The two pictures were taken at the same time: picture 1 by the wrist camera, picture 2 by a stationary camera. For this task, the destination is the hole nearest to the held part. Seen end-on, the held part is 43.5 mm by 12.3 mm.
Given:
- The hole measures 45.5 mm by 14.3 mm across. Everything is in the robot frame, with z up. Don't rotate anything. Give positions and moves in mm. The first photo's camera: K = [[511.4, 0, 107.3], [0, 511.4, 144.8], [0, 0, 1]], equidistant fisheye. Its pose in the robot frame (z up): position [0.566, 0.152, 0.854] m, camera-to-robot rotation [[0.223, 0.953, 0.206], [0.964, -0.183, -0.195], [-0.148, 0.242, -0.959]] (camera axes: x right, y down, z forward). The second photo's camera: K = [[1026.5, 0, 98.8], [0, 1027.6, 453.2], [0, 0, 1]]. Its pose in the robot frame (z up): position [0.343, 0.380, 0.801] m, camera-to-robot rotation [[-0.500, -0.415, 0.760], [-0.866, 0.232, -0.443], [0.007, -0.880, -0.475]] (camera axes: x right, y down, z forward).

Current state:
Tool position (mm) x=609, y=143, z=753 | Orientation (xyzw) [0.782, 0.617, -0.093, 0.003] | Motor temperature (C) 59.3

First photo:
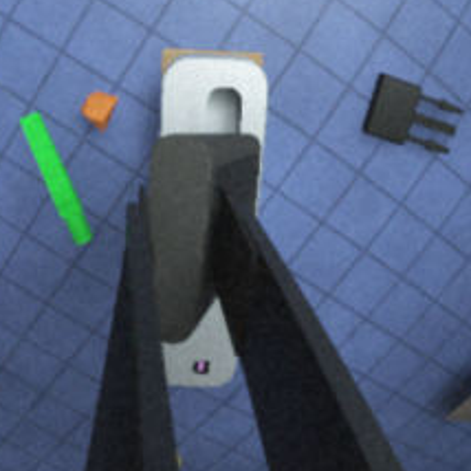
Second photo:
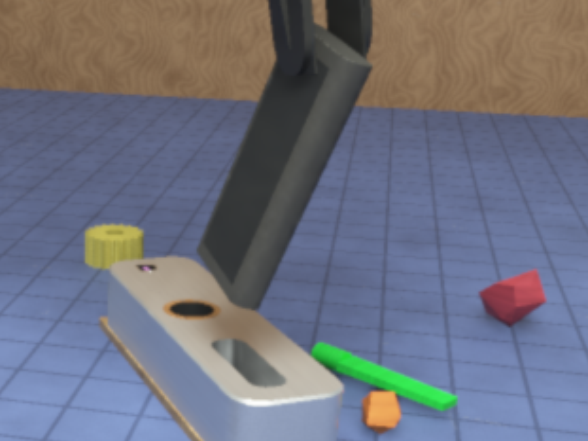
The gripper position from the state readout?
x=609, y=143, z=753

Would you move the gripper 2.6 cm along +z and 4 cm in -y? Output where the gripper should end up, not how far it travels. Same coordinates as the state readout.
x=609, y=103, z=779
